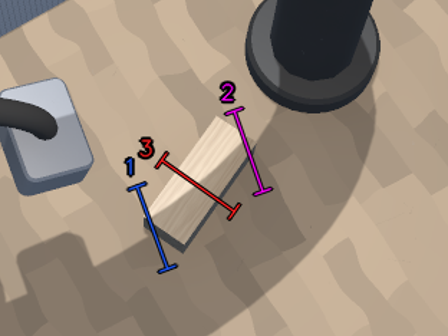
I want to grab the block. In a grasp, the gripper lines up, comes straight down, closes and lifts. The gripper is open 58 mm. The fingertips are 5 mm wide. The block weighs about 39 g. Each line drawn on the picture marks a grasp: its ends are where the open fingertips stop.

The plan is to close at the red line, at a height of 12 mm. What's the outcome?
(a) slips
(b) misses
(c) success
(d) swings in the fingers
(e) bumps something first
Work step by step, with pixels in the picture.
Open fingertips: (161, 160) and (234, 211)
Way in: clear.
The fingers overlap it by 13 mm from their tips.
Width at the pads: 30 mm
Once gripped, the pads press on it head-on.
Weight: about 39 g
Center of mass: (199, 184), 1 mm horizontally from the middle of where it's gripped
The pads can hold that.
Answer: c
